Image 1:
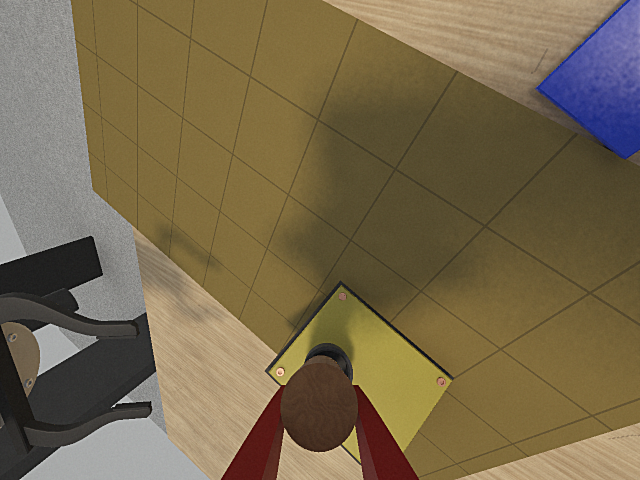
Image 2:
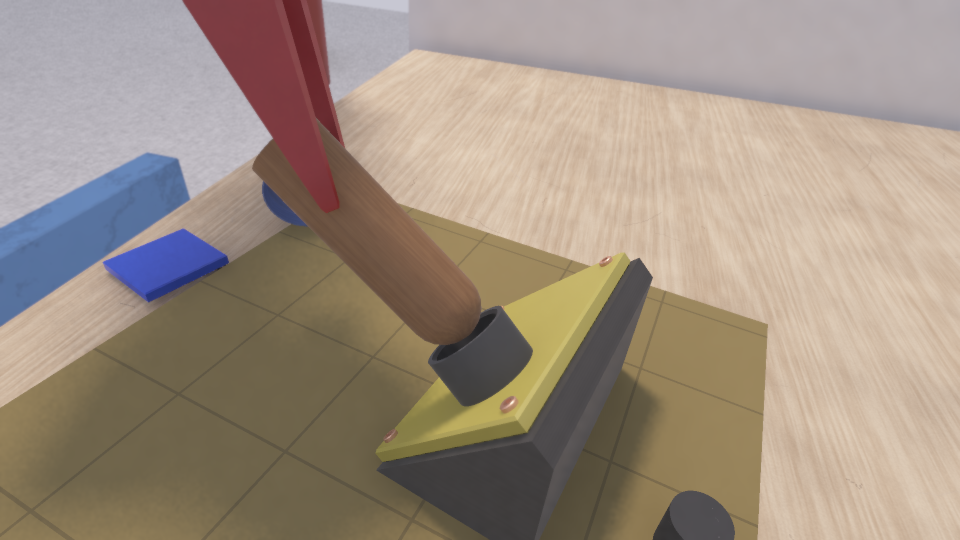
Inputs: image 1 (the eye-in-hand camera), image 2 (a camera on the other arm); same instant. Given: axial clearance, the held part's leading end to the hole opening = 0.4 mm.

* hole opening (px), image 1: [327, 373]
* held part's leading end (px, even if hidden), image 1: [321, 377]
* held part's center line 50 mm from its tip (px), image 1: [320, 391]
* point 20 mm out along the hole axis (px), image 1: [328, 382]
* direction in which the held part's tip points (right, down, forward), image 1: [0.01, 0.36, 0.93]
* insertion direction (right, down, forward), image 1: [0.00, 0.25, 0.97]
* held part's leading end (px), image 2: [468, 332]
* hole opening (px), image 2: [464, 334]
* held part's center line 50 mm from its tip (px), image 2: [352, 213]
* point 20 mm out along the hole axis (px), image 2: [426, 283]
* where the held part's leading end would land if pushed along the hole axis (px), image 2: [469, 333]
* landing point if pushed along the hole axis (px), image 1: [321, 376]

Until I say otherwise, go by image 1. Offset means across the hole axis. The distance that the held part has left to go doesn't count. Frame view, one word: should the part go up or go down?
up

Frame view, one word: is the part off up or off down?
down

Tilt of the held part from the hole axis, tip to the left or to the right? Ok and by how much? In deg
right, 1°

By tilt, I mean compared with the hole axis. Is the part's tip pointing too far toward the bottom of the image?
Yes

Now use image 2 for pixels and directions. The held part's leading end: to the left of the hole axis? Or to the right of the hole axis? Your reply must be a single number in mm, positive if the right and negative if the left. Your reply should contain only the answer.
+1.3
